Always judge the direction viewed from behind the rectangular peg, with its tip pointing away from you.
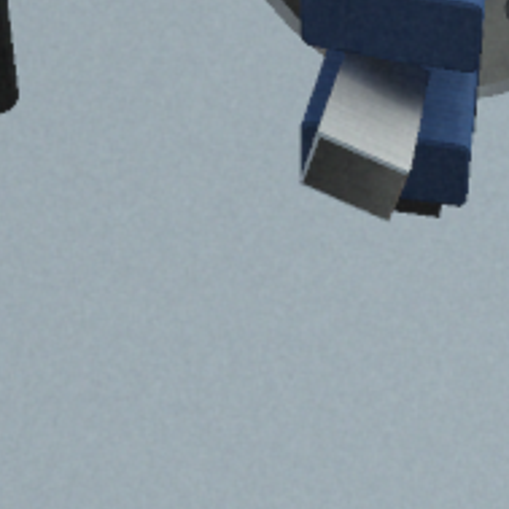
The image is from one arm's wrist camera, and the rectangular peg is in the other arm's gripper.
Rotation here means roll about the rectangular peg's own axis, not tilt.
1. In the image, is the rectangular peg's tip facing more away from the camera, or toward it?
toward
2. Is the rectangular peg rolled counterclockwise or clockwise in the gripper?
counterclockwise
